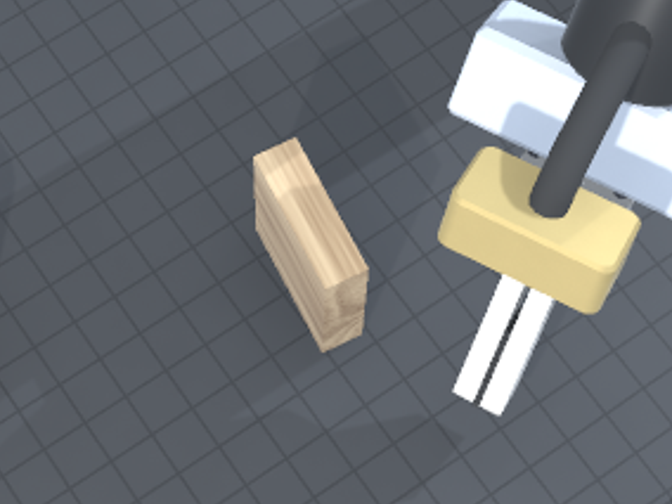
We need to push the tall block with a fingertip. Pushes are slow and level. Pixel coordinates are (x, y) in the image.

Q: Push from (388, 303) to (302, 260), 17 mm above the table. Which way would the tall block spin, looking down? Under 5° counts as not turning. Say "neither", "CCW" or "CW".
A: CW
